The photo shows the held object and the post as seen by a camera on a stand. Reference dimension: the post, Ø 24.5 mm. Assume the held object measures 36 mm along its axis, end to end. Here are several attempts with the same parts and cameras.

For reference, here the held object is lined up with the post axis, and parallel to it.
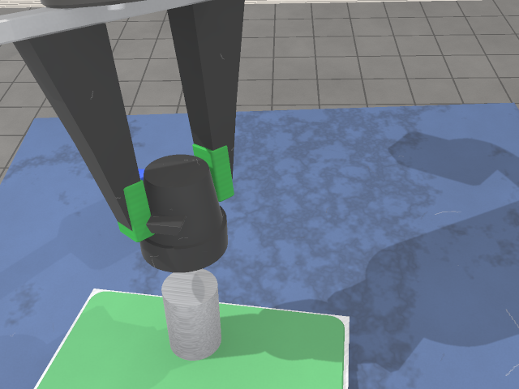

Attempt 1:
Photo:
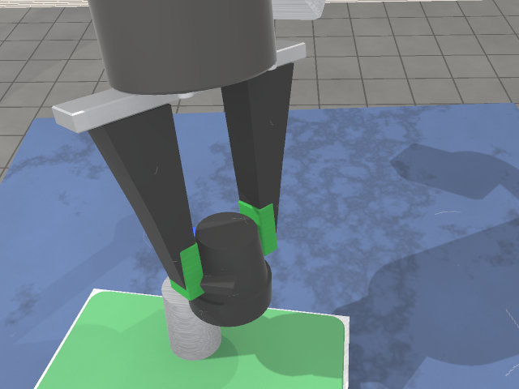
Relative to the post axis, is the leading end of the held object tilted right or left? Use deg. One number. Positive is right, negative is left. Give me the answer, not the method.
0
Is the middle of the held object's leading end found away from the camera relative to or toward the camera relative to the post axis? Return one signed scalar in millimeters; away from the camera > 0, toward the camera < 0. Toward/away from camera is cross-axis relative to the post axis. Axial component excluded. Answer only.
-8.5
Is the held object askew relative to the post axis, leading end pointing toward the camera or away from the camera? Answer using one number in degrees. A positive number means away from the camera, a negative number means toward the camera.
0
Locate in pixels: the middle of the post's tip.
[189, 286]
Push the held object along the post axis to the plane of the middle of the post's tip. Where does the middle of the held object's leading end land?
[230, 295]
